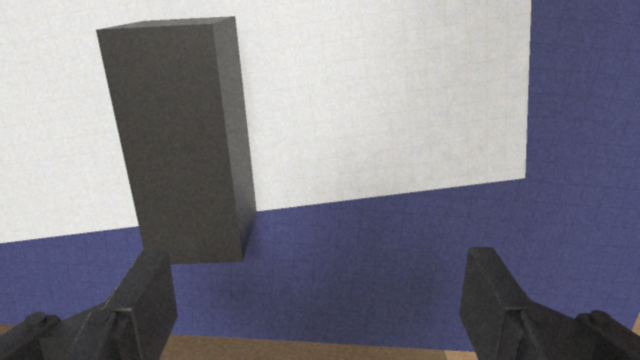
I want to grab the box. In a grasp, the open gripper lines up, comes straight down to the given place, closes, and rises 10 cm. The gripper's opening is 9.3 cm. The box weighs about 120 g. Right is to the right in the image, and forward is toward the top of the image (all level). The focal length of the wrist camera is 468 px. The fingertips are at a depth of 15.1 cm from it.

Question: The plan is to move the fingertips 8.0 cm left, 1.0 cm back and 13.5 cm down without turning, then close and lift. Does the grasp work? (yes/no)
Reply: yes

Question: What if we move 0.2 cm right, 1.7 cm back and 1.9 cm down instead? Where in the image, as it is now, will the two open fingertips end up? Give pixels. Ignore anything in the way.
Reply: [197, 291] and [447, 291]

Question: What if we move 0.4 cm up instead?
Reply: [170, 291] and [466, 290]
